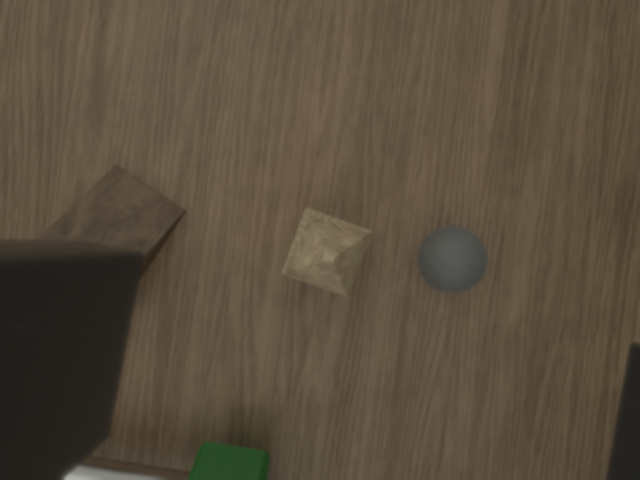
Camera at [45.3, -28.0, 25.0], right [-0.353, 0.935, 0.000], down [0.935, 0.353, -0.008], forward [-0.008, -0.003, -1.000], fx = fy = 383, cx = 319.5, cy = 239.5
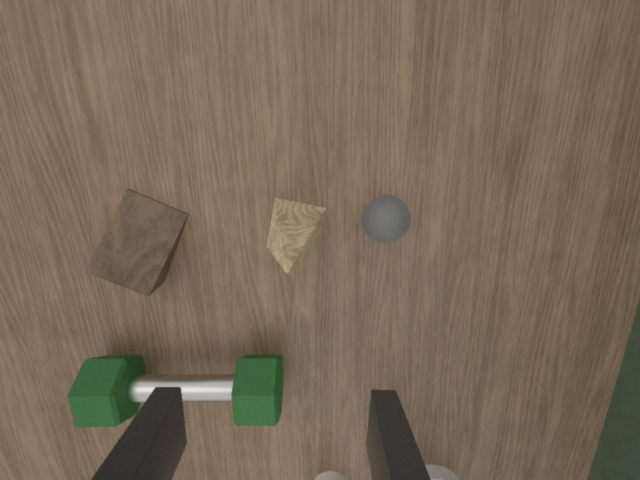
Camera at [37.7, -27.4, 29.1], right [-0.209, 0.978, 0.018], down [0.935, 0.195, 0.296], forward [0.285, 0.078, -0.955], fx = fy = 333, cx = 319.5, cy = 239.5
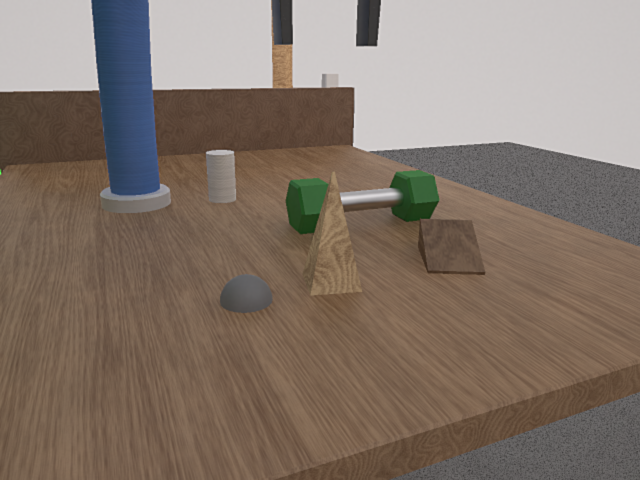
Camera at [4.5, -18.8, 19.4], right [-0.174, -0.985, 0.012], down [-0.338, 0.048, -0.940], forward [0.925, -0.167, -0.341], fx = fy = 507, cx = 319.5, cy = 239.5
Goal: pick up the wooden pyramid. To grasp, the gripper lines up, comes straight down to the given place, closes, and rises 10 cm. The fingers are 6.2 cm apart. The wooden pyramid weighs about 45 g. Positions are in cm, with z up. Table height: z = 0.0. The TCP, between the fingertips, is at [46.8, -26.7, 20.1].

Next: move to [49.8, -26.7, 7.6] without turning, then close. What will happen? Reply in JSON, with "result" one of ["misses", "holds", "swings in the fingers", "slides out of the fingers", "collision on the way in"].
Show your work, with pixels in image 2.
Open fingertips: [245, 310] and [331, 312]
Their height above the table: 7.6 cm
Way in: clear.
Between the pads: nothing. They close 2.3 cm to the side of it.
Answer: {"result": "misses"}
